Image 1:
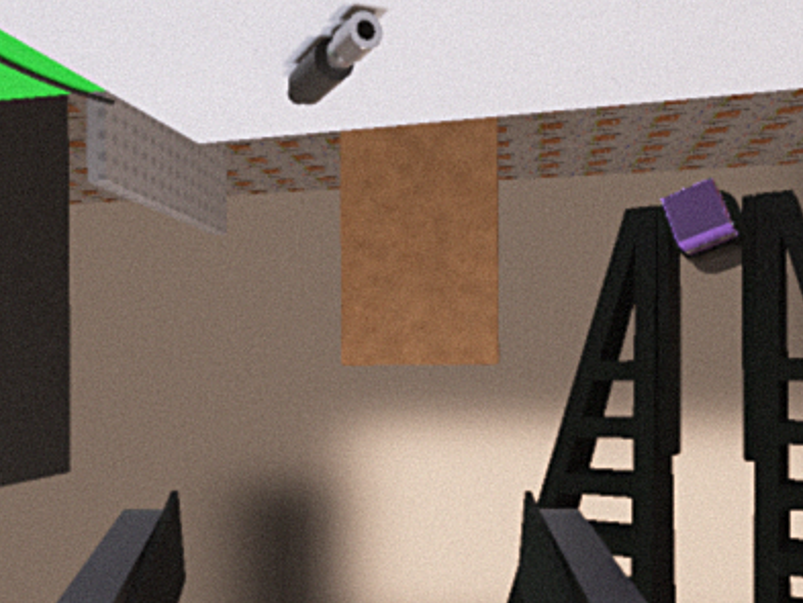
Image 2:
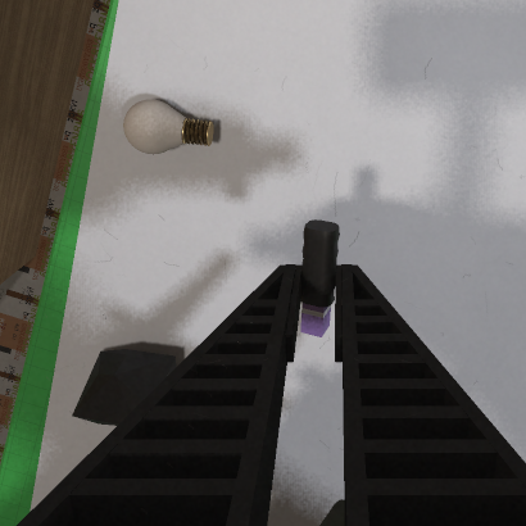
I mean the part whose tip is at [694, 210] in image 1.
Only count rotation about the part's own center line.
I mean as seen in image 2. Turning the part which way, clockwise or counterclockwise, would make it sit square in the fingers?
counterclockwise
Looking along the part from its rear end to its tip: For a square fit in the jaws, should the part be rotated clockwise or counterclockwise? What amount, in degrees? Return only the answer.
counterclockwise, 19 deg
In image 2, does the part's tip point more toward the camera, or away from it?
away
